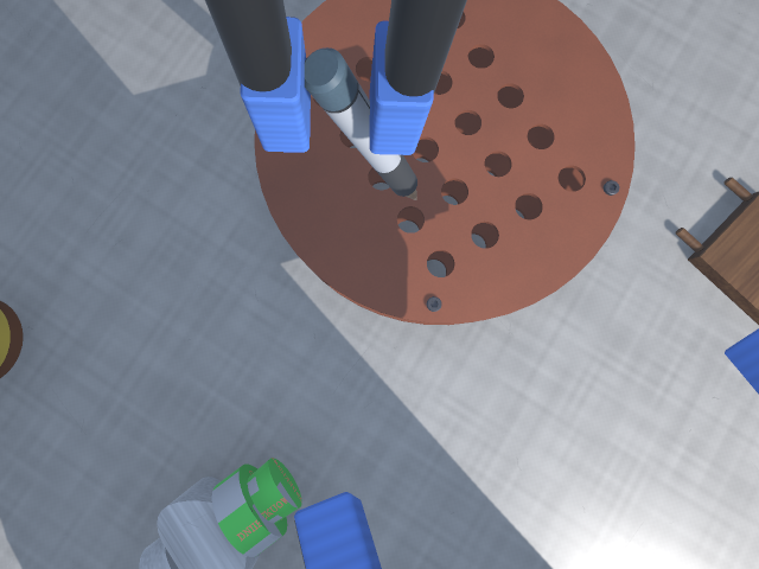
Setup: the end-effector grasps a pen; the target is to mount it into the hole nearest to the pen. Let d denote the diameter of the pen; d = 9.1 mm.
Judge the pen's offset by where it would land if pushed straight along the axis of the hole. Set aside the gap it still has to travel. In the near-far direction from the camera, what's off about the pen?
It's too far from the camera.
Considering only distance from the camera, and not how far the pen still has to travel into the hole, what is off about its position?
It is too far from the camera
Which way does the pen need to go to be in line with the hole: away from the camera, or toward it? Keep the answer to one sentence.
It needs to go toward the camera.
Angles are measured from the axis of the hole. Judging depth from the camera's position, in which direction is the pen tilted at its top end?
Toward the camera's position
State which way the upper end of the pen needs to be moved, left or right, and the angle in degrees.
Right, 15 degrees
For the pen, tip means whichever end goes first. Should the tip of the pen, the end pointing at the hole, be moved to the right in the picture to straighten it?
No
